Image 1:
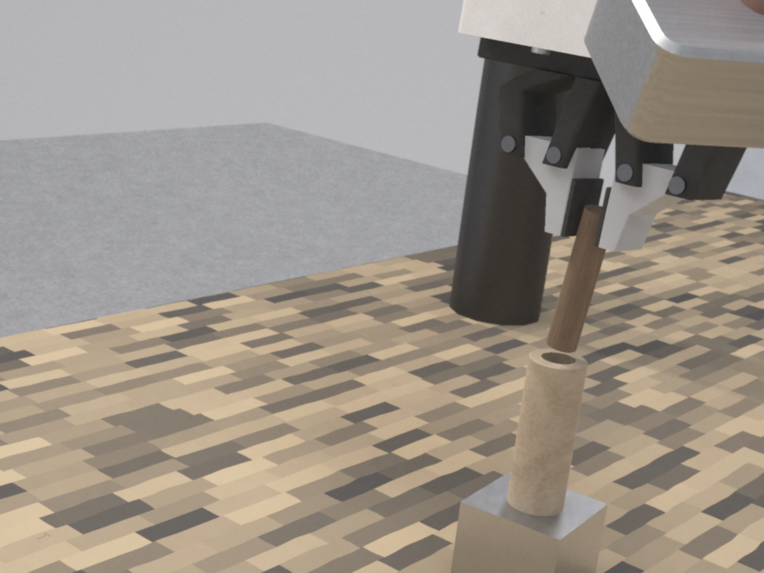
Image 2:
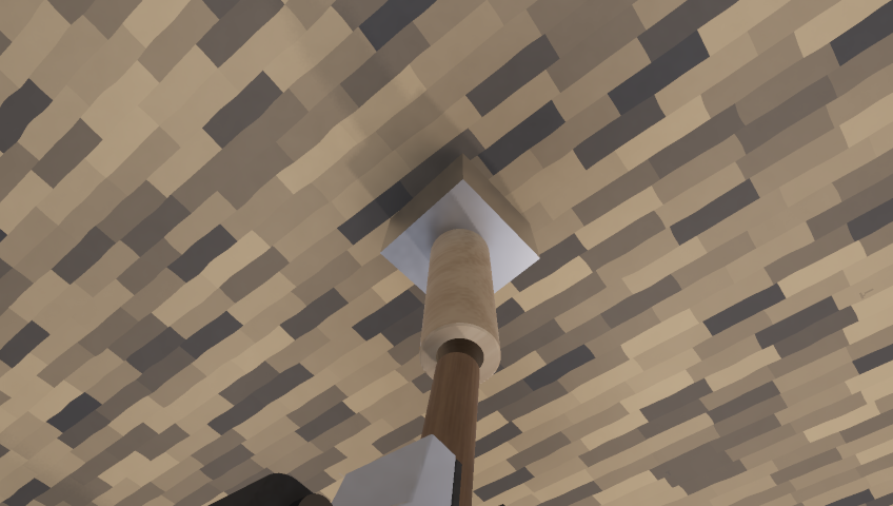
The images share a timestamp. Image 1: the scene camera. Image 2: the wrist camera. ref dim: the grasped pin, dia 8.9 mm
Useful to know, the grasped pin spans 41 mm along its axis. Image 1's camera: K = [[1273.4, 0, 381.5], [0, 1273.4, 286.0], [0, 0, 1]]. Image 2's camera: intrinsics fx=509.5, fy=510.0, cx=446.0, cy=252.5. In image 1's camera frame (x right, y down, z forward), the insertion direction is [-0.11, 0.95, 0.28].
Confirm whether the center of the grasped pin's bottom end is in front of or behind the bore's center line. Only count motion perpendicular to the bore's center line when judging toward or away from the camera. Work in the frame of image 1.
Behind
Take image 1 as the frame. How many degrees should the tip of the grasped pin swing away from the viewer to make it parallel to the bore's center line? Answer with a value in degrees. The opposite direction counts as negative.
-5
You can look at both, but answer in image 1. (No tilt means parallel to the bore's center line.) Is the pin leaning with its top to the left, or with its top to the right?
Top to the right
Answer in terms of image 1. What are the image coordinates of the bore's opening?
[558, 358]
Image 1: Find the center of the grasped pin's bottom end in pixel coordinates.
[561, 345]
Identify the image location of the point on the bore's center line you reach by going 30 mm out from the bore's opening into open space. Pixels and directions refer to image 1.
[574, 257]
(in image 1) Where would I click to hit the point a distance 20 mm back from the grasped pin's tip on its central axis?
[579, 281]
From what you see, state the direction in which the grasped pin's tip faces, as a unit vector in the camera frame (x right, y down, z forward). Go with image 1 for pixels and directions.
[-0.21, 0.91, 0.37]
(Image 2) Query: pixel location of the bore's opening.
[459, 357]
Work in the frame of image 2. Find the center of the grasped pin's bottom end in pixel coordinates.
[457, 371]
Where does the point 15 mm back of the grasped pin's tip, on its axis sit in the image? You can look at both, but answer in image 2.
[450, 420]
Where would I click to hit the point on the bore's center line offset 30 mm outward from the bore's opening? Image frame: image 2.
[459, 482]
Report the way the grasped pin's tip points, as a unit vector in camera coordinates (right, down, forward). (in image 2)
[0.10, -0.35, 0.93]
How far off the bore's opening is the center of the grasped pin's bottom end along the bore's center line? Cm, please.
0.4 cm
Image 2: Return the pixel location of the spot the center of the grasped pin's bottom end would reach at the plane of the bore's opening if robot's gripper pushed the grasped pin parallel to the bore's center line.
[457, 359]
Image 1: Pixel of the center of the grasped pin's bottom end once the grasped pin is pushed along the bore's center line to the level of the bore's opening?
[559, 357]
